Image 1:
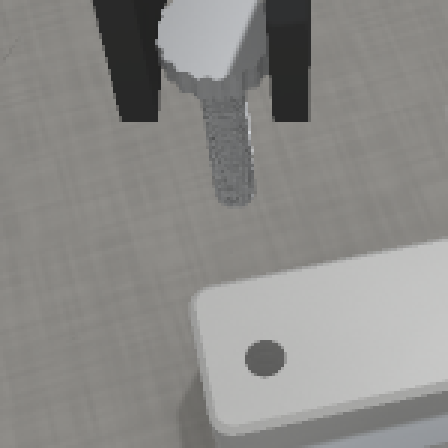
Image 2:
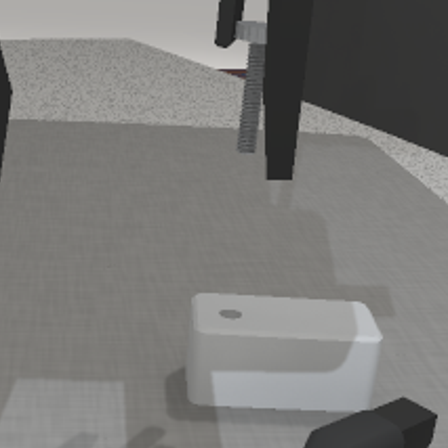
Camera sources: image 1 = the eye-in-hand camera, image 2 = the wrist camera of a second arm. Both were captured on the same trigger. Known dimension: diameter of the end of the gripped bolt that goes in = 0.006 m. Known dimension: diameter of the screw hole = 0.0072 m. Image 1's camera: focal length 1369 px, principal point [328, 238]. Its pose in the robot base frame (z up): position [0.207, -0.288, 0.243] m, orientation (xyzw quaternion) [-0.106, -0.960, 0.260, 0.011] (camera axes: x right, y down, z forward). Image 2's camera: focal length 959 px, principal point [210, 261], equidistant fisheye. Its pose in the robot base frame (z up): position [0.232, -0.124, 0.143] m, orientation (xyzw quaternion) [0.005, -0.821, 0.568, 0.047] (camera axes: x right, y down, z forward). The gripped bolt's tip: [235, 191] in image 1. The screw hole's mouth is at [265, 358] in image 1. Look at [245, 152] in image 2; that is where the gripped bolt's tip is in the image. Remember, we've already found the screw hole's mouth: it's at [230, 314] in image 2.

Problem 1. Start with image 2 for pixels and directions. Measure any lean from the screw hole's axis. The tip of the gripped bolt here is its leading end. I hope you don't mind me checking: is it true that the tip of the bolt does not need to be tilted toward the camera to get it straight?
No

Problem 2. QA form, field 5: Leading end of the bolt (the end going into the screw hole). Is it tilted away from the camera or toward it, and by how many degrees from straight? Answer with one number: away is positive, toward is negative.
2°

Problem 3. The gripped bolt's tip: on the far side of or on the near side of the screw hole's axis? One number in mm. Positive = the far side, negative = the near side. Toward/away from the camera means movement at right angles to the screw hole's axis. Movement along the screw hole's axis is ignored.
2.8

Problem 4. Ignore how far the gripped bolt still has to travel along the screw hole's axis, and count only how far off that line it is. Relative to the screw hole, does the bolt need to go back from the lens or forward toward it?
Forward toward the lens, 2.8 mm.
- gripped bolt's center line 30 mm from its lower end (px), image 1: [220, 69]
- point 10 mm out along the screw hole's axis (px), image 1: [260, 333]
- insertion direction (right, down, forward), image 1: [0.03, 0.50, 0.86]
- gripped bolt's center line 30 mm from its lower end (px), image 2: [258, 52]
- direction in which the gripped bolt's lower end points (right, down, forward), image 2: [-0.11, 0.92, 0.38]
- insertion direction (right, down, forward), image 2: [-0.08, 0.93, 0.35]
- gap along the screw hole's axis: 50.6 mm
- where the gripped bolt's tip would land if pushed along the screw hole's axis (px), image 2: [230, 310]
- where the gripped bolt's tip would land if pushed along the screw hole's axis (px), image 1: [262, 344]
